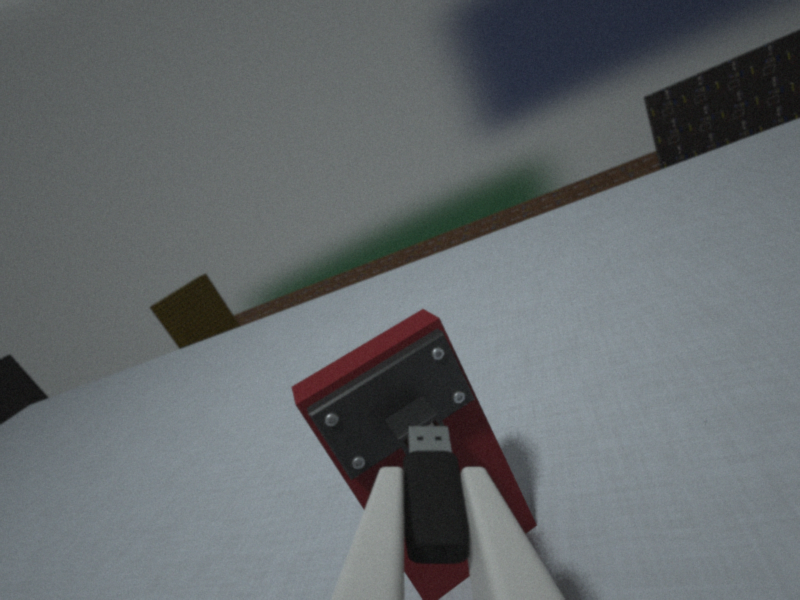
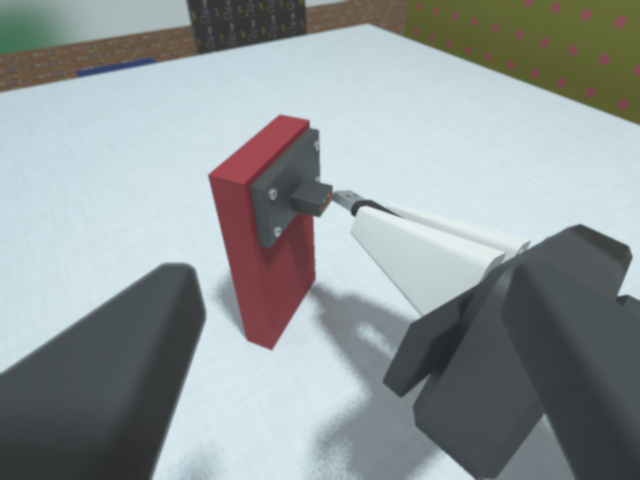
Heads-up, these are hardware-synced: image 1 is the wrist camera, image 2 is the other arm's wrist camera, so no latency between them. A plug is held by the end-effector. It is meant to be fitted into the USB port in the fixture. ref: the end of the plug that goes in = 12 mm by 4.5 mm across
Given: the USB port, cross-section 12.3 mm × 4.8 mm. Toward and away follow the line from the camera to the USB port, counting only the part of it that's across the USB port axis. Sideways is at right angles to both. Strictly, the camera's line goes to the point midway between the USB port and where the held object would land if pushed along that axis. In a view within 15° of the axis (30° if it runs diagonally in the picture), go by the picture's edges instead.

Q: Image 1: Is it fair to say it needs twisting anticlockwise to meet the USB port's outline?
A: Yes
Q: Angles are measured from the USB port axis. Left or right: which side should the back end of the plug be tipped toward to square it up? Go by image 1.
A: Right
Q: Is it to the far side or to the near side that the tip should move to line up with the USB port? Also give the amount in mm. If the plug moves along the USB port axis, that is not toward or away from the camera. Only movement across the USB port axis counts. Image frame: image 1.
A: far side, 4.4 mm
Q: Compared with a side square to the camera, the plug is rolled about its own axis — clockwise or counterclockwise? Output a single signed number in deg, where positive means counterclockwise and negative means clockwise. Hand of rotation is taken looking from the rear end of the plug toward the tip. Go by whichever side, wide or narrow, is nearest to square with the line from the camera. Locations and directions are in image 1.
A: -5
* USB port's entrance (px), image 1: (423, 435)
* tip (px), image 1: (428, 431)
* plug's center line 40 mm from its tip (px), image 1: (438, 551)
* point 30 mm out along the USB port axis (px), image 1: (465, 490)
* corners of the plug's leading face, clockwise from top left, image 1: (408, 425), (447, 425), (447, 437), (408, 437)
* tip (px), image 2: (340, 194)
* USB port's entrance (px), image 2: (326, 201)
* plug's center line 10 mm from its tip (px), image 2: (357, 204)
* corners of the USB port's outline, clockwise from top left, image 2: (332, 189), (332, 198), (321, 213), (321, 204)
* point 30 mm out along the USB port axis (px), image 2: (390, 217)
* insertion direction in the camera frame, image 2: [-0.92, -0.26, 0.30]
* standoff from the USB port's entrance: 6.3 mm
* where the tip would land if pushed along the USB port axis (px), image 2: (327, 191)
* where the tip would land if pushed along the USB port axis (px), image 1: (420, 422)
